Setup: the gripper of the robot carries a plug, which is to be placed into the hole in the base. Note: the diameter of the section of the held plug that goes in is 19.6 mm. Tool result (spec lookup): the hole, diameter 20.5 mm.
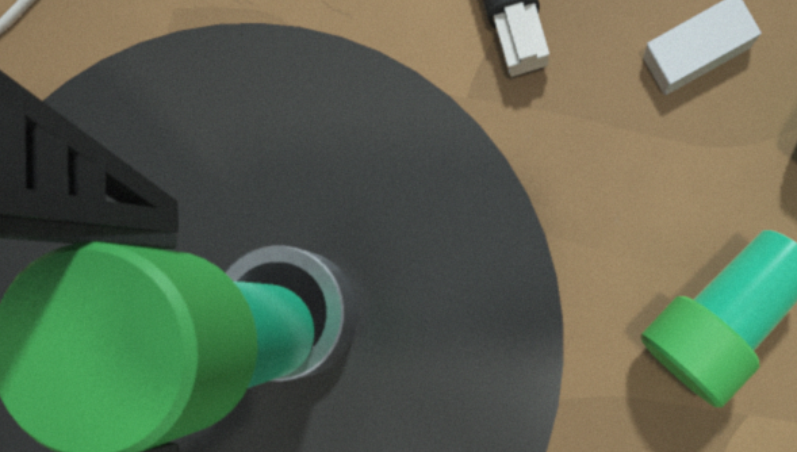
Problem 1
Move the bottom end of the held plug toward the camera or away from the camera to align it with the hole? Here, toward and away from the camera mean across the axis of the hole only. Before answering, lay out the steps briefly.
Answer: Tip at [268, 331], hole at [276, 313]
Gap along the axis ≈ 0.7 mm
Pushed straight in, it lands at [270, 331]
Its miss has a component of 5.2 px away from the camera
Scale that way ≈ 4.94 px/mm
Offset = 5.2 / 4.94 = 1.1 mm
Final answer: toward
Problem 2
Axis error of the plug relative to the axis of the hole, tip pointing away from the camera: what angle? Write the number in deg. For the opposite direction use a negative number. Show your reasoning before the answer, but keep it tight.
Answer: Tip at [268, 331]
30 mm back along its center line: [157, 344]
If it were straight, that would be at [163, 333]
The difference has a component of 5.7 px away from the camera
At about 6.74 px/mm, that's 5.7 / 6.74 = 0.8 mm
Its tail end leans asin(0.8 / 30) = 2° that way, so its tip points toward the camera
Final answer: -2
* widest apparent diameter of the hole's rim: 103 px
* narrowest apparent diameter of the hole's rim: 100 px
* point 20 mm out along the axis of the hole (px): [215, 309]
